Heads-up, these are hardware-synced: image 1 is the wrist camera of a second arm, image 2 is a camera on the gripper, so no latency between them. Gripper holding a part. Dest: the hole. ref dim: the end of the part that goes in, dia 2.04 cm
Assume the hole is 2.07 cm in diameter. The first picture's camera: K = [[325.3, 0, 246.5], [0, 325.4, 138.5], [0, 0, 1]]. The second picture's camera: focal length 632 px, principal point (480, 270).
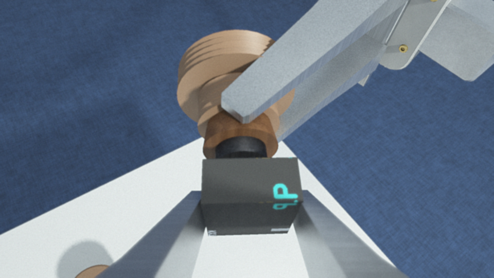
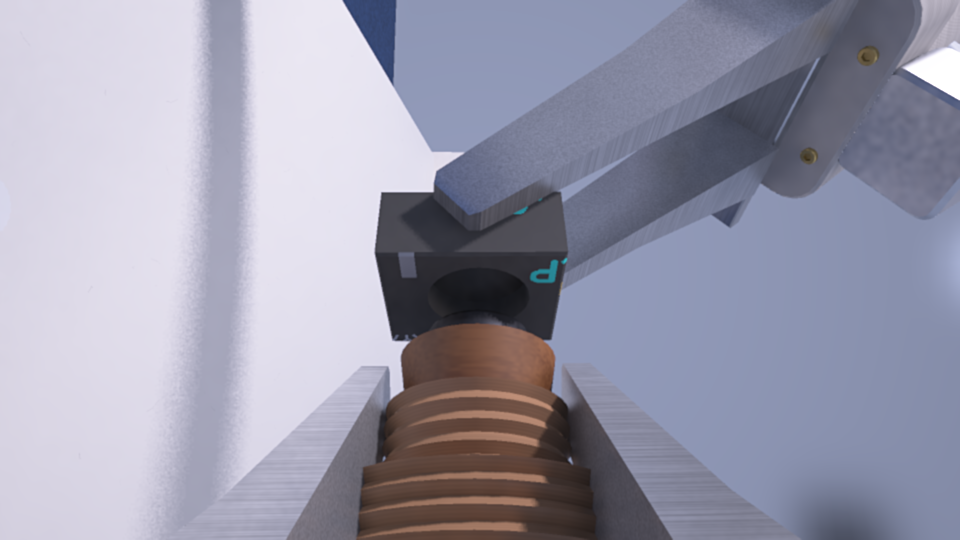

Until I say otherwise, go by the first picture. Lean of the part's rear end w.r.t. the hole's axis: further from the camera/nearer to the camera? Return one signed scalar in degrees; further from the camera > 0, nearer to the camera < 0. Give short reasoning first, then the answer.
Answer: Tip at (241, 163)
30 mm back along its center line: (237, 103)
If it were straight, that would be at (239, 102)
The difference has a component of 0.6 px further from the camera
At about 1.42 px/mm, that's 0.6 / 1.42 = 0.4 mm
Its rear end leans asin(0.4 / 30) = 1° that way, so its tip points nearer to the camera
Answer: 1
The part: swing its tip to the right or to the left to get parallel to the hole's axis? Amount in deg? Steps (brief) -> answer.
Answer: Tip at (241, 163)
30 mm back along its center line: (237, 103)
If it were straight, that would be at (239, 102)
The difference has a component of 2.5 px to the left
At about 2.28 px/mm, that's 2.5 / 2.28 = 1.1 mm
Its rear end leans asin(1.1 / 30) = 2° that way, so its tip points to the right
Answer: Left, 2°
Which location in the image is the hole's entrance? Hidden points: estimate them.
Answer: (252, 178)
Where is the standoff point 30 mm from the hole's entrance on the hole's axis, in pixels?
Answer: (248, 114)
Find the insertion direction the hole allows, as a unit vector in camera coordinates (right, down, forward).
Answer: [0.04, 0.85, -0.53]
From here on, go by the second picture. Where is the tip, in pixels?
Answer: (478, 334)
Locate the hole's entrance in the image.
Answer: (478, 298)
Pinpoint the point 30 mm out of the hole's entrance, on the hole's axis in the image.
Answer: (480, 439)
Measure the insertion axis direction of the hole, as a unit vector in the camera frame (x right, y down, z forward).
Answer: [-0.01, -0.80, 0.60]
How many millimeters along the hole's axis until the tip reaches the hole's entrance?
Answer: 6.3 mm
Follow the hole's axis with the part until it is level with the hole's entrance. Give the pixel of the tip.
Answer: (477, 308)
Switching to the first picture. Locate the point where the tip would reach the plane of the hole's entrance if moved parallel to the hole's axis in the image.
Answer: (242, 178)
